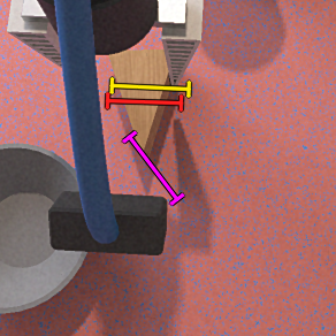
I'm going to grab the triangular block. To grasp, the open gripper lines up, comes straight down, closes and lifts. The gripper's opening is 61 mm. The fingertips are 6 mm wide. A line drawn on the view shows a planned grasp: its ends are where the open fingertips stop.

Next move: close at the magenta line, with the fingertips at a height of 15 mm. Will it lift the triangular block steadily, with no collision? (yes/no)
no
